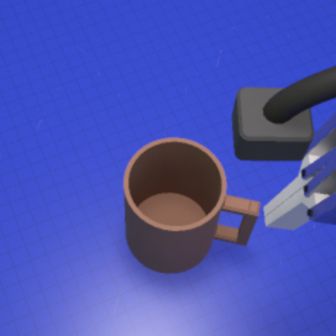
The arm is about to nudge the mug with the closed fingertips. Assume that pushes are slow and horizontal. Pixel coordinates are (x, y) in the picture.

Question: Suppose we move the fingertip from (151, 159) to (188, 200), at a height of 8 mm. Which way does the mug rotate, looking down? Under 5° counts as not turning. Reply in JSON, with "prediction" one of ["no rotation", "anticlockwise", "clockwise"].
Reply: {"prediction": "clockwise"}
